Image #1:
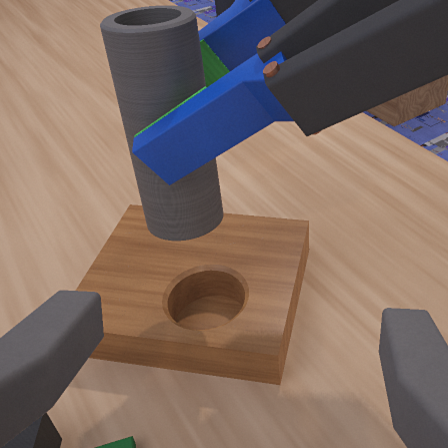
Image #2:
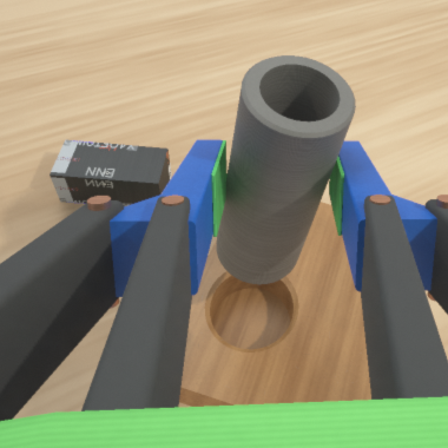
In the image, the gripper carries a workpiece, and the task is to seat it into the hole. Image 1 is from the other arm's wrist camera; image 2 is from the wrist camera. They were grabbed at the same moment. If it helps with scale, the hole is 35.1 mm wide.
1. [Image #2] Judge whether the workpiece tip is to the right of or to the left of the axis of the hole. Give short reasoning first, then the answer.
Bottom at (258, 245), hole at (252, 305)
Gap along the axis ≈ 45.1 mm
Pushed straight in, it lands at (255, 300)
Its miss has a component of 2.4 px right
Scale that way ≈ 2.39 px/mm
Offset = 2.4 / 2.39 = 1.0 mm
=> right
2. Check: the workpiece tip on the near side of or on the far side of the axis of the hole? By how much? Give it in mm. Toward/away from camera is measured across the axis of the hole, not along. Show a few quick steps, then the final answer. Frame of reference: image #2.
Image #2: bottom at (258, 245), hole at (252, 305)
Image #1: bottom at (185, 217), hole at (205, 295)
Let g be the gap along the axis, d the offset away from image #2's camera, and s the offset to the right in image #2
s ≈ 1.0 mm
In image #2 it looks 20.7 mm out along the axis: 0.41 g + 0.91 d = 20.7
In image #1 it looks 31.6 mm out along the axis: 0.68 g + 0.1 d + 0.73 s = 31.6
Solving: g = 45.0 mm, d = 2.5 mm
=> far side, 2.5 mm
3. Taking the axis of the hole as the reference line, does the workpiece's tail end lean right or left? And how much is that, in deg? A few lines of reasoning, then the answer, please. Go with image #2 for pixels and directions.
Bottom at (258, 245)
50 mm back along its center line: (282, 159)
If it were straight, that would be at (264, 157)
The difference has a component of 17.7 px right
At about 3.4 px/mm, that's 17.7 / 3.4 = 5.2 mm
Its tail end leans asin(5.2 / 50) = 6° that way, so its bottom points left
=> right, 6°
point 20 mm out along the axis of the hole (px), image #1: (199, 263)
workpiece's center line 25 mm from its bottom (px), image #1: (175, 162)
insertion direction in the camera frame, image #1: [0.04, 0.77, 0.63]
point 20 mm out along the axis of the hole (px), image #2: (253, 283)
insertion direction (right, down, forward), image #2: [-0.13, 0.67, 0.73]
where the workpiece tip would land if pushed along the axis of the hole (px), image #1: (200, 294)
